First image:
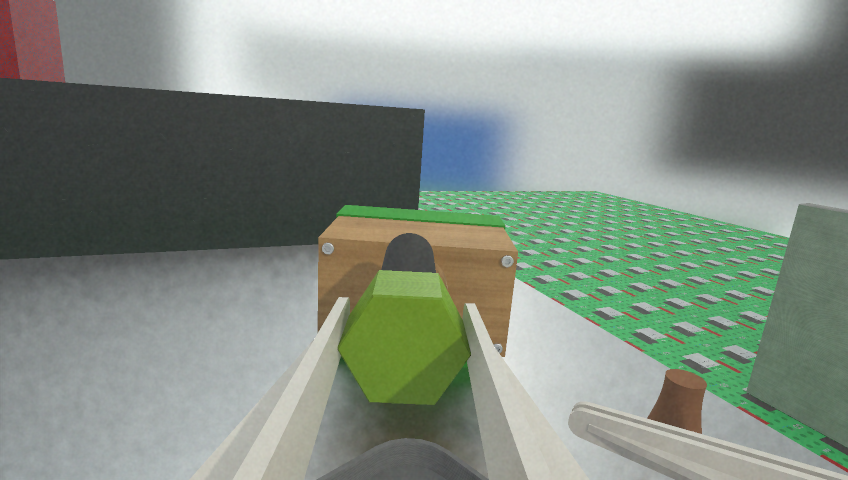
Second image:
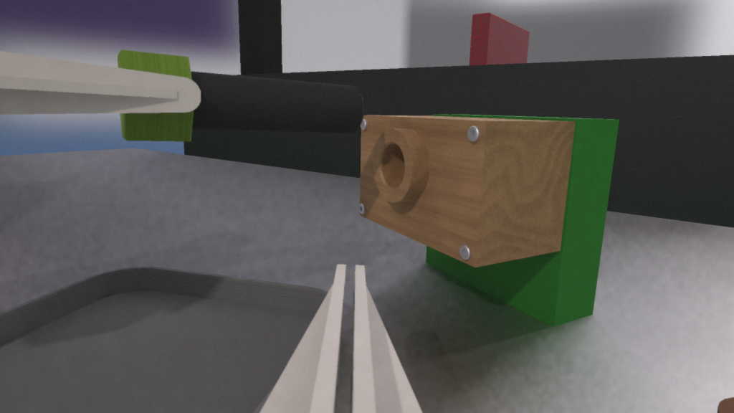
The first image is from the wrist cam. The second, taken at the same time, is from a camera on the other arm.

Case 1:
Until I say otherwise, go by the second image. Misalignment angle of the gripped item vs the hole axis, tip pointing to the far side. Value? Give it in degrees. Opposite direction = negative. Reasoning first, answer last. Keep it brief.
Tip at x=354, y=110
50 mm back along its center line: x=252, y=104
If it were straight, that would be at x=251, y=108
The difference has a component of 1.1 px to the near side
At about 0.64 px/mm, that's 1.1 / 0.64 = 1.7 mm
Its rear end leans asin(1.7 / 50) = 2° that way, so its tip points to the far side
Final answer: +2
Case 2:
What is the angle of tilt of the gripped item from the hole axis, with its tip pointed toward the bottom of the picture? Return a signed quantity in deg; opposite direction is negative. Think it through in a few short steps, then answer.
Tip at x=354, y=110
50 mm back along its center line: x=252, y=104
If it were straight, that would be at x=251, y=108
The difference has a component of 3.8 px toward the top of the picture
At about 2.39 px/mm, that's 3.8 / 2.39 = 1.6 mm
Its rear end leans asin(1.6 / 50) = 2° that way, so its tip points toward the bottom of the picture
Final answer: +2
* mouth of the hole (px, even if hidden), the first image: x=412, y=294
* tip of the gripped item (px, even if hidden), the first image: x=409, y=255
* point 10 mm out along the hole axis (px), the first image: x=411, y=301
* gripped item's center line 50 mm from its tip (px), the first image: x=407, y=290
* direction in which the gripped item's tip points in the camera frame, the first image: [-0.02, -0.23, 0.97]
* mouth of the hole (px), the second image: x=391, y=165
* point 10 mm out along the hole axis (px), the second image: x=374, y=166
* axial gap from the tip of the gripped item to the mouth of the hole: 20.6 mm
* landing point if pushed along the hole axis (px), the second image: x=390, y=110
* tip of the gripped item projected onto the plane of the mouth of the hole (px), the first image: x=411, y=243
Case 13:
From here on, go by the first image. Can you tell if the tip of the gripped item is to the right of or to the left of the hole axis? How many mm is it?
left, 3.9 mm
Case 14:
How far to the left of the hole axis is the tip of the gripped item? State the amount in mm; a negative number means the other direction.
+3.9
